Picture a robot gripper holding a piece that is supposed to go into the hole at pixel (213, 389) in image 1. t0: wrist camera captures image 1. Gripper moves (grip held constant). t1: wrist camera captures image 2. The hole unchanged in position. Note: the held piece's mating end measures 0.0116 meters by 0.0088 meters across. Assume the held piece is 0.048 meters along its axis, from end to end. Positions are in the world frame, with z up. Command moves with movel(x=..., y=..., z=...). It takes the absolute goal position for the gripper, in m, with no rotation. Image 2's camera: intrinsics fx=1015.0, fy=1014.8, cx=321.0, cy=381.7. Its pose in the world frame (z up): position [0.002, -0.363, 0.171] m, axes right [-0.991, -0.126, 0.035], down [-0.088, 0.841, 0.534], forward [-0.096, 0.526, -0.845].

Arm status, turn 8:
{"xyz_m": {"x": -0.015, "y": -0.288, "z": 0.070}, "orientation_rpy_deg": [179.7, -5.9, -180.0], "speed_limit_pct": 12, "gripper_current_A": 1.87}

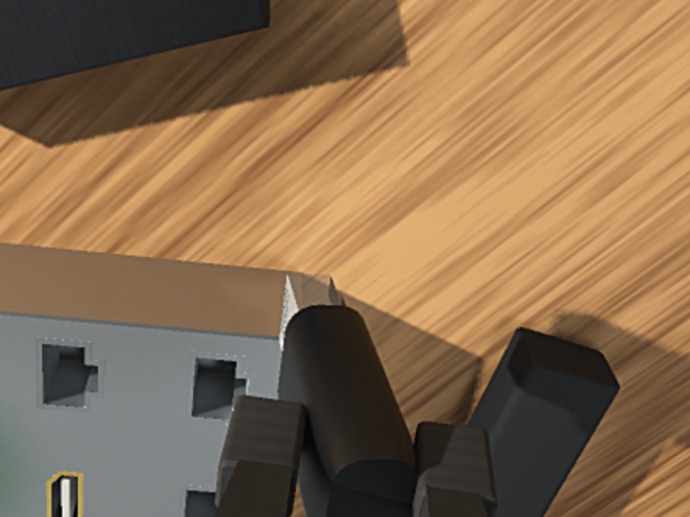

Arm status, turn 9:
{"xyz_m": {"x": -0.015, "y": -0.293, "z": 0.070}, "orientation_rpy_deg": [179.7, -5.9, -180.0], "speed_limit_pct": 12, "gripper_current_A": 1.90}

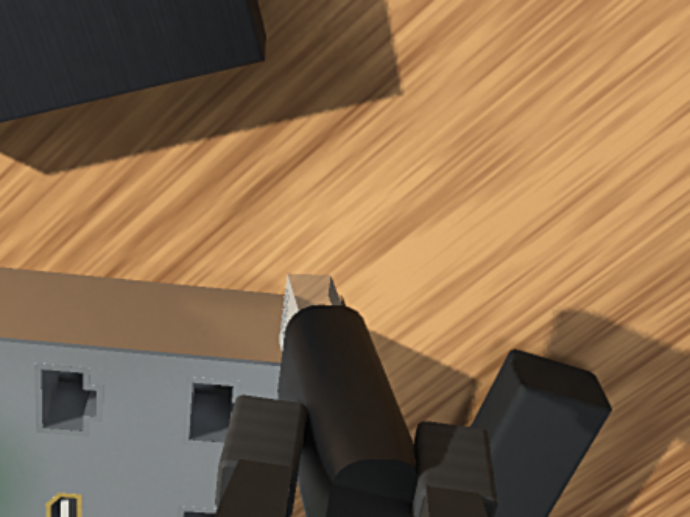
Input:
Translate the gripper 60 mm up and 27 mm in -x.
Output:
movel(x=-0.042, y=-0.293, z=0.130)

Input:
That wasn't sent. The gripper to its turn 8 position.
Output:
movel(x=-0.015, y=-0.288, z=0.070)
